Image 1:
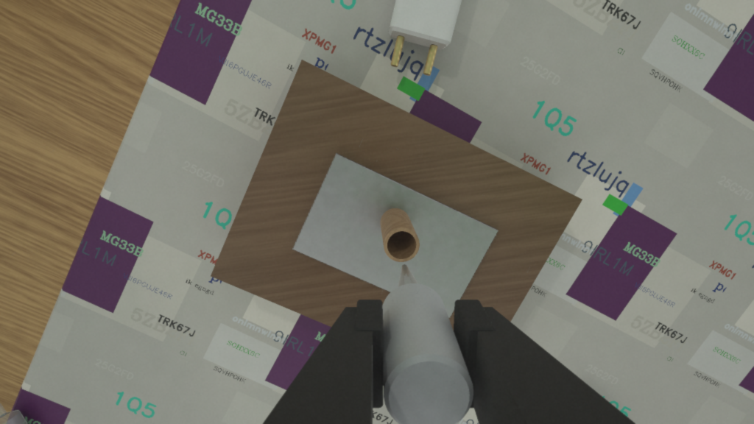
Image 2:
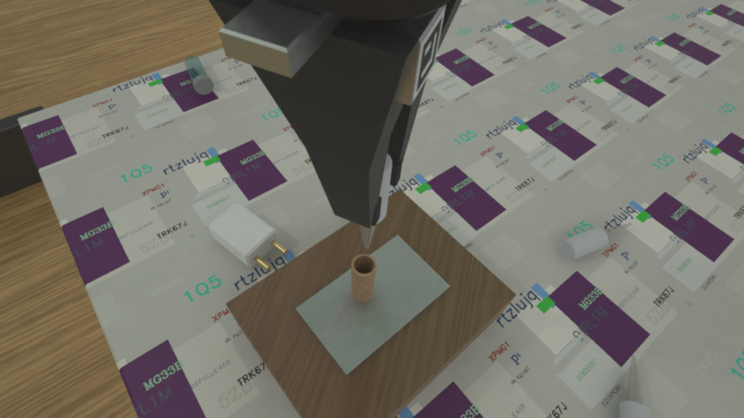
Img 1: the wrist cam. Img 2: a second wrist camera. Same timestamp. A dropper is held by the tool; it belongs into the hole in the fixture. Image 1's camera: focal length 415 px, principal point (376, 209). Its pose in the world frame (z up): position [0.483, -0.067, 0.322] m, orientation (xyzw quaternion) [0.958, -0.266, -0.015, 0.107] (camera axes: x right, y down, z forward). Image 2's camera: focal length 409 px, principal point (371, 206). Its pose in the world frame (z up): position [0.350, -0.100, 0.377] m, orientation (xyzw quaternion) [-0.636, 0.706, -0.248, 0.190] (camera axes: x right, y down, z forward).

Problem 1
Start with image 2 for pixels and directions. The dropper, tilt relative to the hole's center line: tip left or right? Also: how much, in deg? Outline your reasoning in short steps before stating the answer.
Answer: Tip at (366, 246)
10 mm back along its center line: (366, 237)
If it were straight, that would be at (367, 237)
The difference has a component of 0.2 px left
At about 1.83 px/mm, that's 0.2 / 1.83 = 0.1 mm
Its rear end leans asin(0.1 / 10) = 1° that way, so its tip points right
Answer: 1° right
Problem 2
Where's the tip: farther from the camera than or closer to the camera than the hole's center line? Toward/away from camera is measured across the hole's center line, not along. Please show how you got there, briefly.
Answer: Image 2: tip at (366, 246), hole at (364, 264)
Image 1: tip at (404, 267), hole at (401, 245)
Let g be the gap along the axis, d the offset away from image 2's camera, and s the offset to the right in image 2
s ≈ 0.7 mm
In image 2 it looks 10.1 mm out along the axis: 0.47 g + 0.88 d = 10.1
In image 1 it looks -1.3 mm across the axis (right is positive): 1.0 d + 0.08 s = -1.3
Solving: g = 24.0 mm, d = -1.4 mm
Answer: Closer
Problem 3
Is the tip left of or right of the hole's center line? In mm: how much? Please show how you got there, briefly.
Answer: Tip at (366, 246), hole at (364, 264)
Gap along the axis ≈ 23.8 mm
Pushed straight in, it lands at (364, 266)
Its miss has a component of 1.1 px right
Scale that way ≈ 1.63 px/mm
Offset = 1.1 / 1.63 = 0.7 mm
Answer: 0.7 mm right
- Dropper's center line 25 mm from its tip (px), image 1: (409, 295)
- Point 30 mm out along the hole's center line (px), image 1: (409, 270)
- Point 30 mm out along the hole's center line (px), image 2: (365, 239)
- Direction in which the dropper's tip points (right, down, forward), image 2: [-0.04, 0.57, 0.82]
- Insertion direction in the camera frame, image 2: [-0.05, 0.59, 0.81]
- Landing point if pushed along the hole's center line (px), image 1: (399, 247)
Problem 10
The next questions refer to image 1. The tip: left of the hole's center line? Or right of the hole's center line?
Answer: Left
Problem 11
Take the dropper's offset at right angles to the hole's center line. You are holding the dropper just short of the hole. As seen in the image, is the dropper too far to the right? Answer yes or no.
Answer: No
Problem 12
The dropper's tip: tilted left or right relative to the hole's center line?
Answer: Right
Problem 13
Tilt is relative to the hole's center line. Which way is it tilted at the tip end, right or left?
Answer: right
